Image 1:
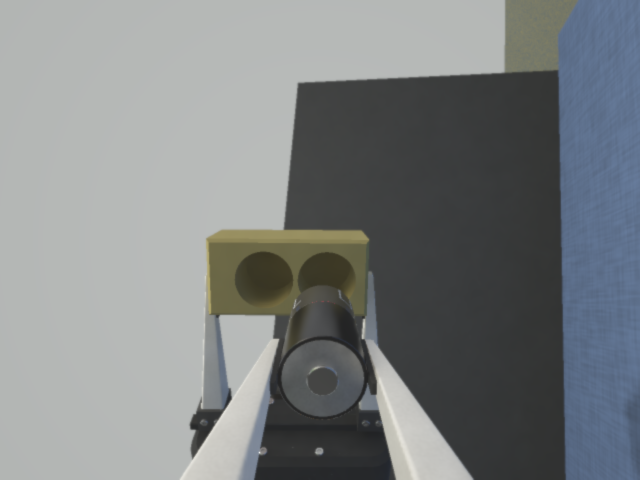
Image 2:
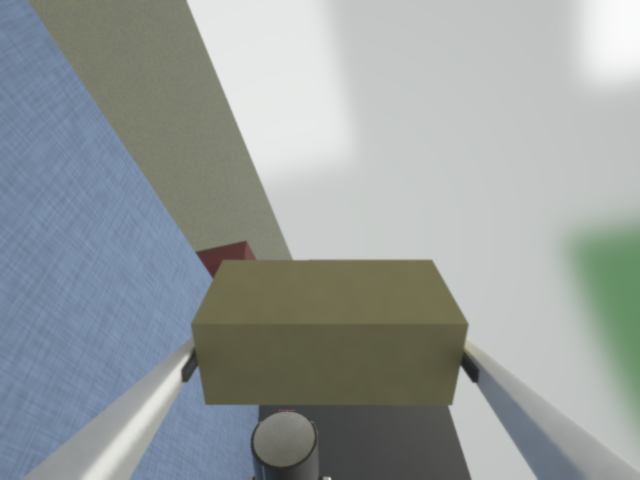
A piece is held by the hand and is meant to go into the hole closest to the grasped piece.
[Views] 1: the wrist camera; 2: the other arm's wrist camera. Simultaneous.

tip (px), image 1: (322, 315)
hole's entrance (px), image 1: (326, 280)
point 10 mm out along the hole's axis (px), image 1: (327, 286)
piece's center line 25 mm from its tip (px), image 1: (322, 341)
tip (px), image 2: (284, 437)
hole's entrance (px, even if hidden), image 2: (275, 366)
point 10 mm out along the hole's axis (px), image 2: (277, 386)
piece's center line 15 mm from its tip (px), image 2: (286, 462)
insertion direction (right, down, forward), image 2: [0.00, -0.91, -0.42]
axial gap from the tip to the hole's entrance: 30 mm
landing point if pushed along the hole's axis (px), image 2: (280, 379)
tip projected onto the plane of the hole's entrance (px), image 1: (321, 293)
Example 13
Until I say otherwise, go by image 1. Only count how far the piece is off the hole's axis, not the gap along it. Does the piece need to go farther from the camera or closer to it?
Closer to the camera, by 6 mm.
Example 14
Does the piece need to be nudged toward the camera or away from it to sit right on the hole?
Toward it
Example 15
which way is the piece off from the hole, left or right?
left
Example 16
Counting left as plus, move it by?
-3 mm
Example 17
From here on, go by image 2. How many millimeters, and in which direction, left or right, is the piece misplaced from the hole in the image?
1 mm, right
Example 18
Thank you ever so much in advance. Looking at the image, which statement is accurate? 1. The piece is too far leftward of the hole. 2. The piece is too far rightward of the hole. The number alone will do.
2
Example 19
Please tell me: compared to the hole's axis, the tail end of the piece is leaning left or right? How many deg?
1° right
